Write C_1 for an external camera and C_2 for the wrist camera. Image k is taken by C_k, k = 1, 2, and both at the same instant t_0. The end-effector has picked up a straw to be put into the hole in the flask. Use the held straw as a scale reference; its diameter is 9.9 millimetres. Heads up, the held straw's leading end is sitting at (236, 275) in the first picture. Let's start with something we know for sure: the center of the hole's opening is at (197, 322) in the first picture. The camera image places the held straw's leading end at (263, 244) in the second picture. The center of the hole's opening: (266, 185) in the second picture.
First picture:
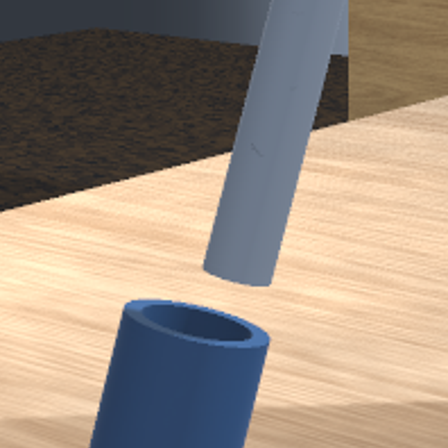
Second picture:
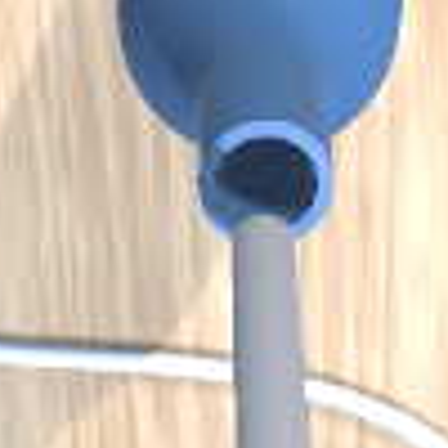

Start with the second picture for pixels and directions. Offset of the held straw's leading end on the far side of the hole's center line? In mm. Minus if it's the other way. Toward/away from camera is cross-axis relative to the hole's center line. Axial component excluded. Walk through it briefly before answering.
The second picture: tip at (263, 244), hole at (266, 185)
The first picture: tip at (236, 275), hole at (197, 322)
Let g be the gap along the axis, d the offset away from the second picture's camera, and s the offset to the right in the second picture
s ≈ -0.8 mm
In the second picture it looks 8.6 mm out along the axis: 0.44 g + 0.9 d = 8.6
In the first picture it looks 7.4 mm out along the axis: 0.97 g - 0.14 d + 0.18 s = 7.4
Solving: g = 8.6 mm, d = 5.4 mm
Answer: 5.4
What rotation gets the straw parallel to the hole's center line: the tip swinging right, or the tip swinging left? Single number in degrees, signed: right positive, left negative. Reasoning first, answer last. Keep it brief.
Tip at (263, 244)
50 mm back along its center line: (272, 430)
If it were straight, that would be at (269, 427)
The difference has a component of 2.6 px right
At about 7.58 px/mm, that's 2.6 / 7.58 = 0.3 mm
Its back end leans asin(0.3 / 50) = 0° that way
Answer: 0
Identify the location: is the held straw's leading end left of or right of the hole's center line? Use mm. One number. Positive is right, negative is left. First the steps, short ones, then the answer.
Tip at (263, 244), hole at (266, 185)
Gap along the axis ≈ 8.6 mm
Pushed straight in, it lands at (262, 217)
Its miss has a component of 5.2 px left
Scale that way ≈ 6.38 px/mm
Offset = 5.2 / 6.38 = 0.8 mm
Answer: -0.8
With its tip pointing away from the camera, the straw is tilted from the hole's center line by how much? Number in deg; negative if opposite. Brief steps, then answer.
If it were straight, the straw would be seen about 28° from end-on
It's seen about 29° from end-on
Its back end leans 29 - 28 = 1° away from the camera, so its tip points toward the camera
Answer: -1
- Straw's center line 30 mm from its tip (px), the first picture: (291, 66)
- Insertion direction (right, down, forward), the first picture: [-0.24, 0.97, 0.02]
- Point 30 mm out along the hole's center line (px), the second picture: (269, 282)
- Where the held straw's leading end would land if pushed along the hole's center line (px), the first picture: (221, 335)
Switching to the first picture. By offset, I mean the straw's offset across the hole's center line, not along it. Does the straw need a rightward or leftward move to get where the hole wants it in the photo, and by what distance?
Leftward, 3.8 mm
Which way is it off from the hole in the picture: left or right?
Right
